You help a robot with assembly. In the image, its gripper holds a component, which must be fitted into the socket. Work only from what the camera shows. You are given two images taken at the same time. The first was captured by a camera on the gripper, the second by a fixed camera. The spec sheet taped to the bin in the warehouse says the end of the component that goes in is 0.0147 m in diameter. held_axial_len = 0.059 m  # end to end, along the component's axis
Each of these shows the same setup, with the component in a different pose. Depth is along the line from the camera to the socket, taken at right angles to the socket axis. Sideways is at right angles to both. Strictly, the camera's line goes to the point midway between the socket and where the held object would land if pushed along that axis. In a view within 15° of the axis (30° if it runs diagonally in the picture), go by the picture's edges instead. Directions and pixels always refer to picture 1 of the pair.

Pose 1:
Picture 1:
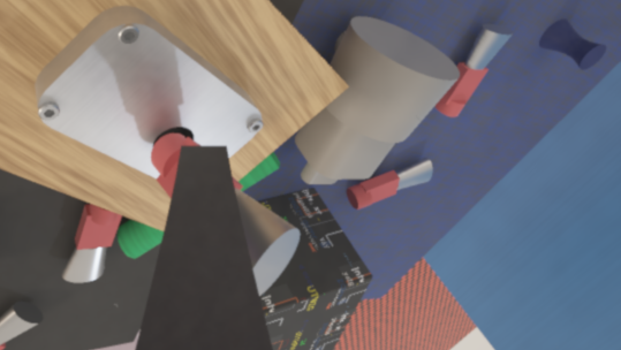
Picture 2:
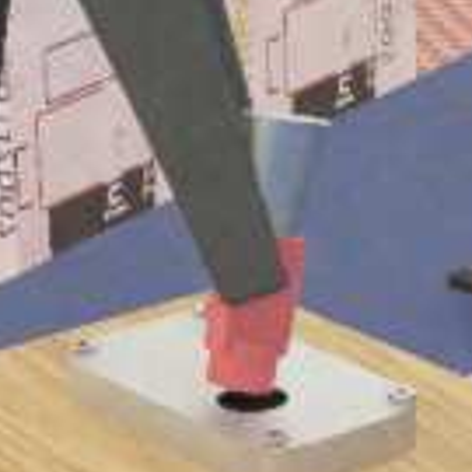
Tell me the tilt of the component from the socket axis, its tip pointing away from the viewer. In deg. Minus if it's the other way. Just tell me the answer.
10
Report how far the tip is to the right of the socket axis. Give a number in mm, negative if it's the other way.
-2.7
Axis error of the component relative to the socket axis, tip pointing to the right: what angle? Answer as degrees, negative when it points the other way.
-13
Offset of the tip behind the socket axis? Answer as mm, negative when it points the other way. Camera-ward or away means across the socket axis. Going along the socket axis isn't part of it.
-0.6

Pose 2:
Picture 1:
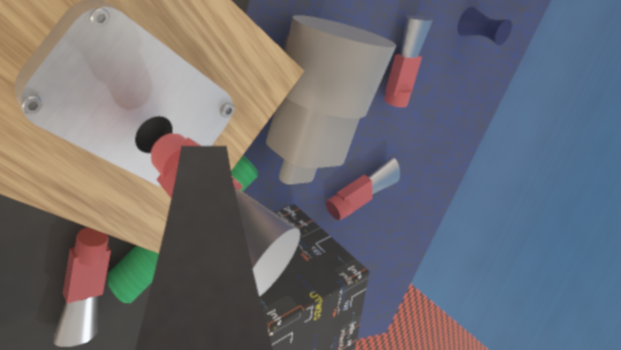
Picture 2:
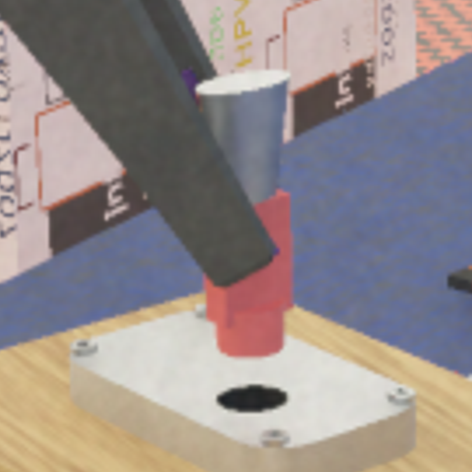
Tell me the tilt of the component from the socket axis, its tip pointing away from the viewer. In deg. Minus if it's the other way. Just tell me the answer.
0
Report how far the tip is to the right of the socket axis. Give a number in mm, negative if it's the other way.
0.0
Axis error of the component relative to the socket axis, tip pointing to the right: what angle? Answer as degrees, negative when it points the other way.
0
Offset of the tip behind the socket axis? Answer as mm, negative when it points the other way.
0.0

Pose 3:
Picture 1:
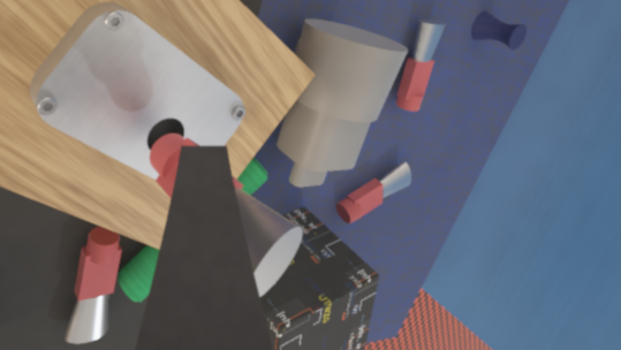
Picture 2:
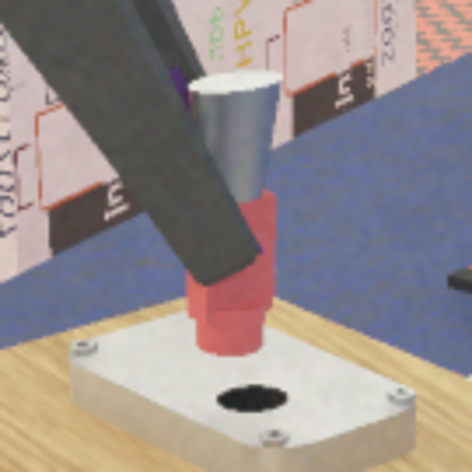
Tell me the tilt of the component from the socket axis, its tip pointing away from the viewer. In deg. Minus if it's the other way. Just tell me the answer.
-2
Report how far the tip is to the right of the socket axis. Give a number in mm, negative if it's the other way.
-3.2
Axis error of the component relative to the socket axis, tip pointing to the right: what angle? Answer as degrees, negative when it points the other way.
-3
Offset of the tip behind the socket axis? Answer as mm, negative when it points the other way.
-4.2

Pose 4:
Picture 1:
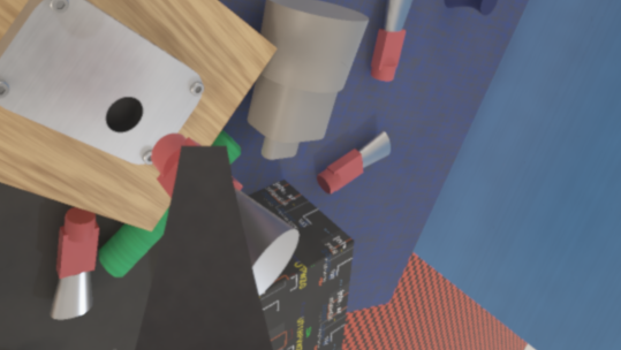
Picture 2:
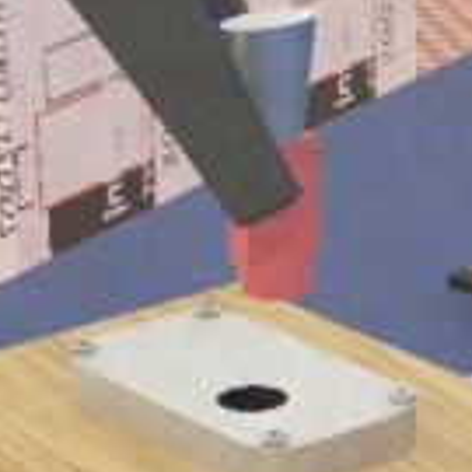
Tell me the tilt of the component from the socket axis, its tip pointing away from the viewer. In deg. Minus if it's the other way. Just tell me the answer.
0
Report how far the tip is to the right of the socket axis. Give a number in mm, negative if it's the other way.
3.9
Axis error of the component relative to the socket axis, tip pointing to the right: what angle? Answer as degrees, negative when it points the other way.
0
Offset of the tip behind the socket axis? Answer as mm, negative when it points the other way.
5.7
